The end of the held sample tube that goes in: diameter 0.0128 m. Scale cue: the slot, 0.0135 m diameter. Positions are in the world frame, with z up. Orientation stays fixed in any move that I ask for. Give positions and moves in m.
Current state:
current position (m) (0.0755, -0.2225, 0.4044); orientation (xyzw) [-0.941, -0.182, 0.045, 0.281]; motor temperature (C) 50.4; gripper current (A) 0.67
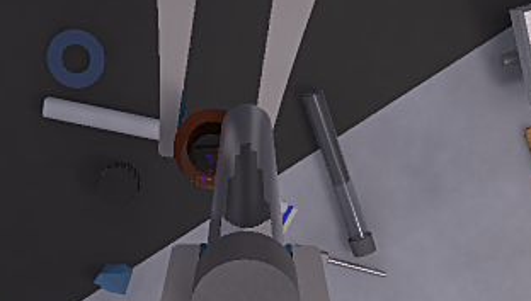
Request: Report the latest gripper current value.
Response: 0.67 A
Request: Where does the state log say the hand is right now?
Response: (0.0755, -0.2225, 0.4044)
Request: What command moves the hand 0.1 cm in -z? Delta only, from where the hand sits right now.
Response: (0.0000, 0.0000, -0.0010)
